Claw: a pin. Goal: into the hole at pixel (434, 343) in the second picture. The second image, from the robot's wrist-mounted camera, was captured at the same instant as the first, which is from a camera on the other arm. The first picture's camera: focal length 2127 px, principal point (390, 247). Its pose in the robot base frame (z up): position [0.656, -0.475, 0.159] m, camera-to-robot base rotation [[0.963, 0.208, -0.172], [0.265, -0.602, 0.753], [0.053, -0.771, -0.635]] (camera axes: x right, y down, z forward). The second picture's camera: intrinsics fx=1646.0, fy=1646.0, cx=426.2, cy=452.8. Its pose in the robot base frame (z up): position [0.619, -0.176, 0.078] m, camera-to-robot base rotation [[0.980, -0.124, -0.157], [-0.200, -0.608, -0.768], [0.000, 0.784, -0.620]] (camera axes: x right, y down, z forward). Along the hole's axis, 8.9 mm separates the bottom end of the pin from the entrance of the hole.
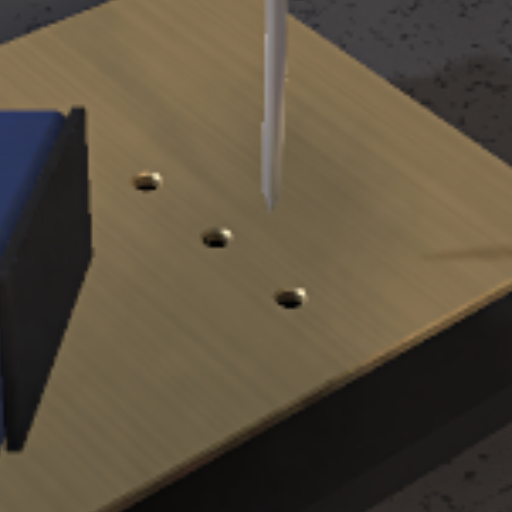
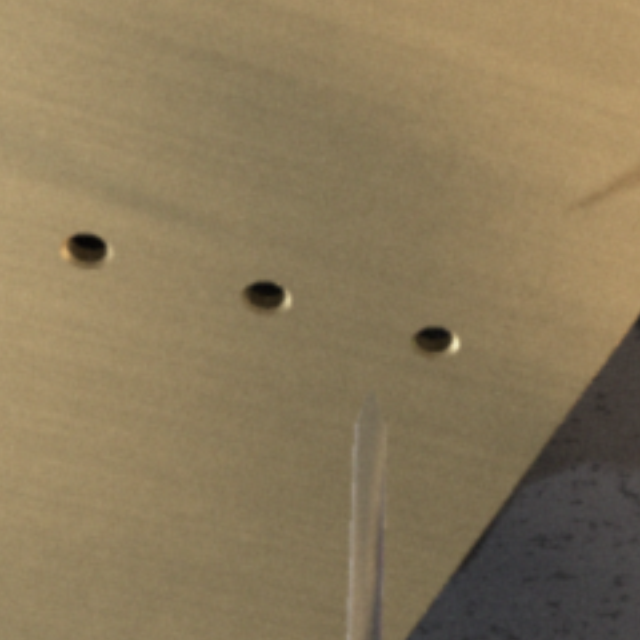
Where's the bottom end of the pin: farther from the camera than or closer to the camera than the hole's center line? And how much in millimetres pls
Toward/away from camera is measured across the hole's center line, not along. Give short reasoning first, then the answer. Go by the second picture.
The second picture: tip at (371, 390), hole at (434, 343)
The first picture: tip at (271, 212), hole at (290, 297)
Let g be the gap along the axis, d the offset away from the second picture's camera, and s the offset to the right in the second picture
s ≈ -5.2 mm
In the second picture it looks 3.8 mm out along the axis: 0.74 g + 0.67 d + 0.02 s = 3.8
In the first picture it looks 10.7 mm out along the axis: 0.76 g - 0.57 d - 0.32 s = 10.7
Solving: g = 8.9 mm, d = -4.0 mm
So: closer, 4.0 mm

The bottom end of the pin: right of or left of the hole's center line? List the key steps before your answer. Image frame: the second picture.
Tip at (371, 390), hole at (434, 343)
Gap along the axis ≈ 8.9 mm
Pushed straight in, it lands at (373, 310)
Its miss has a component of 61.1 px left
Scale that way ≈ 11.73 px/mm
Offset = 61.1 / 11.73 = 5.2 mm
So: left
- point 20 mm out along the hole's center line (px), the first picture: (294, 172)
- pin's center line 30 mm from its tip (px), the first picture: (276, 11)
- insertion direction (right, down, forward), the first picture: [-0.05, 0.77, 0.63]
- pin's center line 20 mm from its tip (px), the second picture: (365, 597)
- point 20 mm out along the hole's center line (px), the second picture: (435, 531)
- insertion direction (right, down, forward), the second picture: [0.00, -0.78, 0.62]
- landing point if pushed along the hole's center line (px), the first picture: (270, 266)
